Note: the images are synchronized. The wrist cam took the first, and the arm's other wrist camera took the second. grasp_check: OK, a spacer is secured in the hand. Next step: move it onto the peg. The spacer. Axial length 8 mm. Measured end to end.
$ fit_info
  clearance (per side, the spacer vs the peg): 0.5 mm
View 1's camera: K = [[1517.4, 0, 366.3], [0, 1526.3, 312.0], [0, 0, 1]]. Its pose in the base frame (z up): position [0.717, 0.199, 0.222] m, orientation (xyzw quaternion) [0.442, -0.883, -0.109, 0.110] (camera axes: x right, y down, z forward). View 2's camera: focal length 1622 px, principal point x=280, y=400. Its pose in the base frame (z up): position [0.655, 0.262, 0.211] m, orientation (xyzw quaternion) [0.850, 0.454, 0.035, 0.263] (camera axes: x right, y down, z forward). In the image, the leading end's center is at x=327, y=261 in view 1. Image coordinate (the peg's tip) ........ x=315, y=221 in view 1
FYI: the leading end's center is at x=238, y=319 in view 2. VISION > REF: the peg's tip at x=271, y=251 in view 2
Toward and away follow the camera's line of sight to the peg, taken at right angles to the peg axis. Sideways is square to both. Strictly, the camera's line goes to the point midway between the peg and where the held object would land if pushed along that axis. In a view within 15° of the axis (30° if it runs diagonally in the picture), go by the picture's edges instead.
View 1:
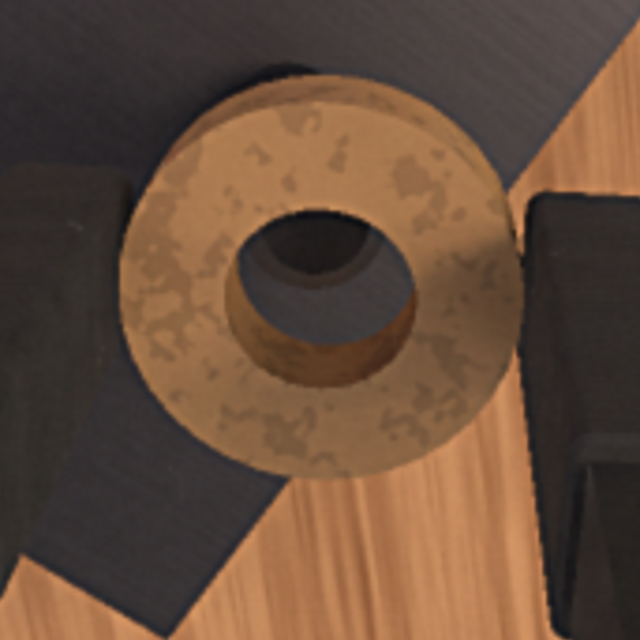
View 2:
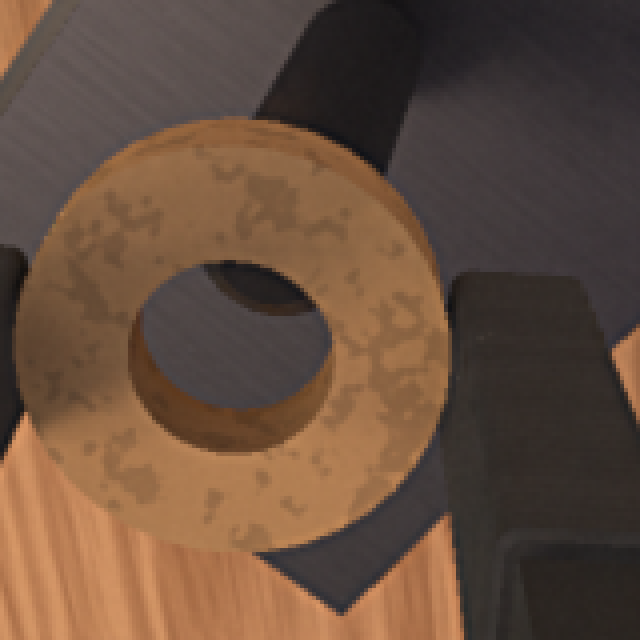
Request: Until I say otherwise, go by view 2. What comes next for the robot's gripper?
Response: Swing the spacer's back end 5° left and 9° away from the camera, pivoting on its leading end. Then slide it straight on.
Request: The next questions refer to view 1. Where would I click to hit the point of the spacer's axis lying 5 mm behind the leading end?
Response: x=323, y=284
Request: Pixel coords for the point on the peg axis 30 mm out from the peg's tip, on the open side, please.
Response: x=343, y=320
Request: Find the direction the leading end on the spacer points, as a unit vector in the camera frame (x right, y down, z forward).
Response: [0.04, -0.39, 0.92]
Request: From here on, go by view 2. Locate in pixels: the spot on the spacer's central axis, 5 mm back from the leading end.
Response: x=234, y=343
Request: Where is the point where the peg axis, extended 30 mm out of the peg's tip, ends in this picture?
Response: x=190, y=429
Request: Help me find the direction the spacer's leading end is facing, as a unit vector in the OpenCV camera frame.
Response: [0.04, -0.39, 0.92]
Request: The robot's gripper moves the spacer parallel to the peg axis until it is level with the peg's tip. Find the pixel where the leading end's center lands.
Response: x=270, y=249
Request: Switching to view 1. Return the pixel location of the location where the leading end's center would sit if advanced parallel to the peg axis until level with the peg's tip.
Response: x=316, y=223
